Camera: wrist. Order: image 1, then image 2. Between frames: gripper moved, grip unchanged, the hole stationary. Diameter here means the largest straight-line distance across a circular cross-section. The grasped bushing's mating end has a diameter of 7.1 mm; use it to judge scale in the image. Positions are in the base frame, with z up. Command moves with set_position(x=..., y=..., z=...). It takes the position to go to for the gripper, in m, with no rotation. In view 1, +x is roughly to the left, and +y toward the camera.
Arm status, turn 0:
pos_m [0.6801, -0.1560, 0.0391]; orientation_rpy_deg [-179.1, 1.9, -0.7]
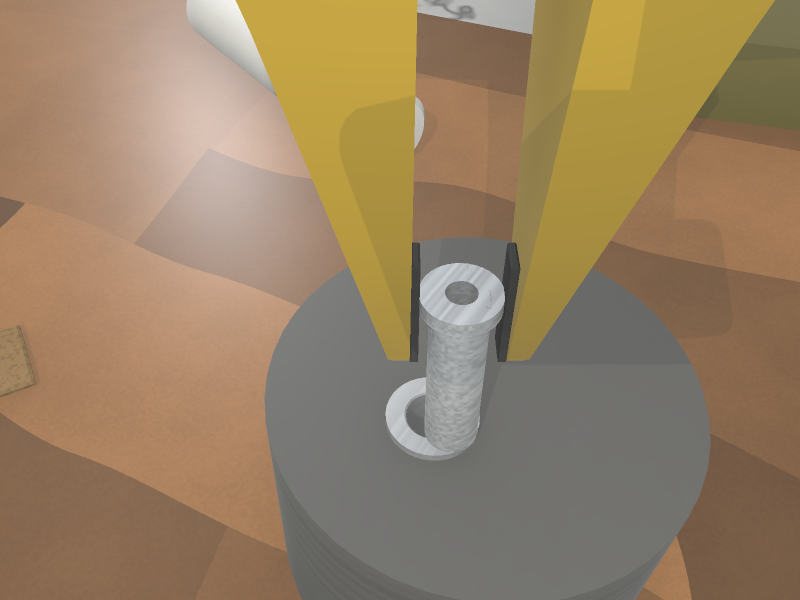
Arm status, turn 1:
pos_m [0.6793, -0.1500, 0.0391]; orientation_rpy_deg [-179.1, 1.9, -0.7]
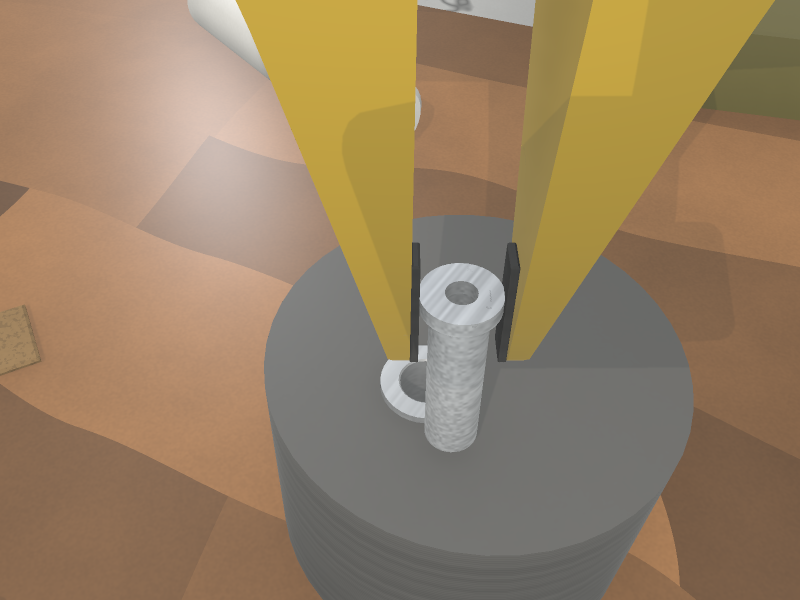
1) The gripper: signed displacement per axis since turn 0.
[-0.0008, 0.0060, 0.0000]
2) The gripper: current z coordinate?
0.0391 m
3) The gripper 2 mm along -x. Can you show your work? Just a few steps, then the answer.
Now at [0.6793, -0.1500, 0.0391]
Move by [-0.0020, 0.0000, 0.0000]
x: 0.6793 - 0.0020 = 0.6773
y: -0.1500 + 0.0000 = -0.1500
z: 0.0391 + 0.0000 = 0.0391
Final answer: set_position(x=0.6773, y=-0.1500, z=0.0391)
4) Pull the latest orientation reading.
[-179.1, 1.9, -0.7]
